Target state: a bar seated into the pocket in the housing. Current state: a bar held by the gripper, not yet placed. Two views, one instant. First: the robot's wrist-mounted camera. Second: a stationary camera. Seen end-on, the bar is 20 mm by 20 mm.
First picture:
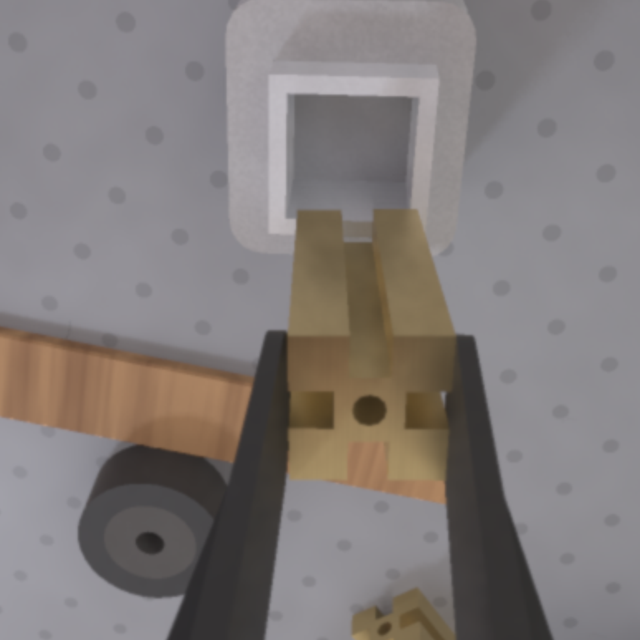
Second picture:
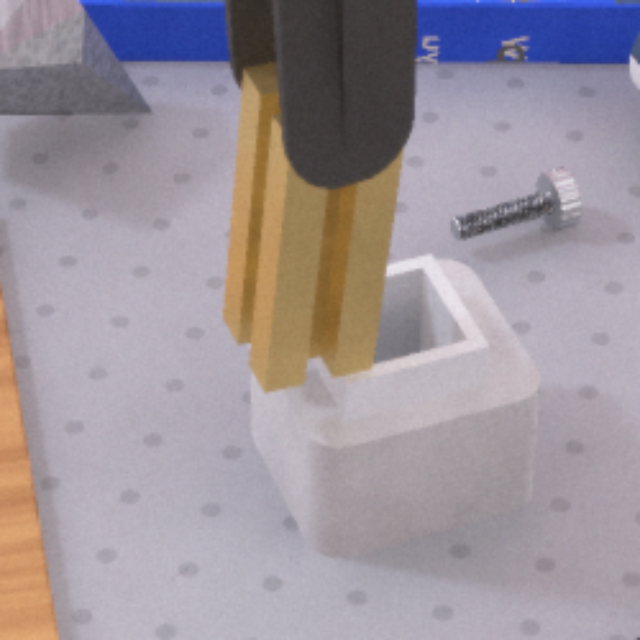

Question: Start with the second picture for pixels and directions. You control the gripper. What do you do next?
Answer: Swing the bar's rear end 5° left, pivoting on its tip. Move the bar 16.1 mm right and 8.3 mm away from the camera. Then push it straight in.

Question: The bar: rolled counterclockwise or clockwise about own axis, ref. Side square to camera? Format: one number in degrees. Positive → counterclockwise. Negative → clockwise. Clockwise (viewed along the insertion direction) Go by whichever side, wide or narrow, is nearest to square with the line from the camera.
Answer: 26
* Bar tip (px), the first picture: (356, 266)
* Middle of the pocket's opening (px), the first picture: (349, 160)
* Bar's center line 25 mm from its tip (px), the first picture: (361, 322)
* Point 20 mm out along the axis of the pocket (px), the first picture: (347, 204)
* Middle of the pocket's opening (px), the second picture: (389, 317)
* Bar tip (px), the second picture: (296, 343)
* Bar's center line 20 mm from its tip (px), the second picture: (306, 254)
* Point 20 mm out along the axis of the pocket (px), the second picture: (391, 228)
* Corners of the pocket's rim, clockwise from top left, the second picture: (313, 295), (422, 267), (468, 339), (356, 369)
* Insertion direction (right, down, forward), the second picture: [0.05, 0.67, 0.74]
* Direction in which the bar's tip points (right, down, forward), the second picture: [-0.04, 0.66, 0.75]
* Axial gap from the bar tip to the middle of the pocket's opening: 1.4 mm
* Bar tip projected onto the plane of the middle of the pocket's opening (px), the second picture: (297, 349)
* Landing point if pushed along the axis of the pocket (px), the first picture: (356, 263)
